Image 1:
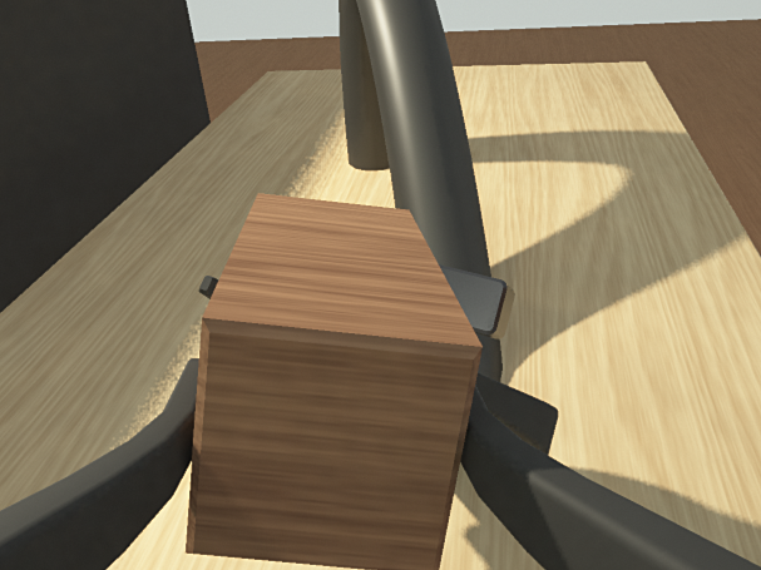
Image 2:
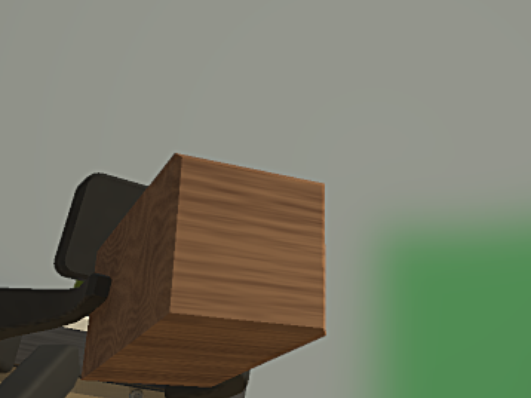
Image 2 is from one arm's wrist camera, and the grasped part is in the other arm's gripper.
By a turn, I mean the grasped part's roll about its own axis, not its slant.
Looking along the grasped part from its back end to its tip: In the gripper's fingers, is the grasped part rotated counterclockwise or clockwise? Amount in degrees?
clockwise, 7°

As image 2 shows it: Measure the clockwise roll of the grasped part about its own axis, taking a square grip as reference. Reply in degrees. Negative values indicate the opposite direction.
-7

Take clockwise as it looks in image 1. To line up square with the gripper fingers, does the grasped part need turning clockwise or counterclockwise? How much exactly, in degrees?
counterclockwise, 7°

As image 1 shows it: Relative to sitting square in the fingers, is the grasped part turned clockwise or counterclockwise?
clockwise
